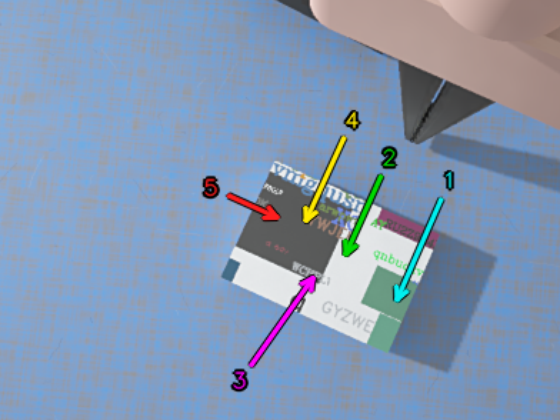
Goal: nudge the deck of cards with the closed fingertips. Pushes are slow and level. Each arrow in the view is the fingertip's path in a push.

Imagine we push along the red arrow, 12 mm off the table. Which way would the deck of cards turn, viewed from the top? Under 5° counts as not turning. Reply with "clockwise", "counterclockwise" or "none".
none
